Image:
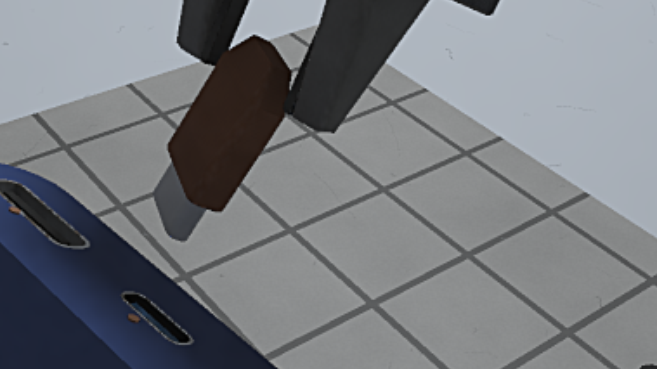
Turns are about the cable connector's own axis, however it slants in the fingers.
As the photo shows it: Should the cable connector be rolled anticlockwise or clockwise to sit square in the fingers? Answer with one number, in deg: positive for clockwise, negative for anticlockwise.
-24
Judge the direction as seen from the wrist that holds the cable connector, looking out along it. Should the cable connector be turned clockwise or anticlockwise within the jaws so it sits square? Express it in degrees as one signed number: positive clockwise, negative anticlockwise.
-24
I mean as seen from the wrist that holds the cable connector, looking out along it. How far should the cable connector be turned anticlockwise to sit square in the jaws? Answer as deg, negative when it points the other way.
24
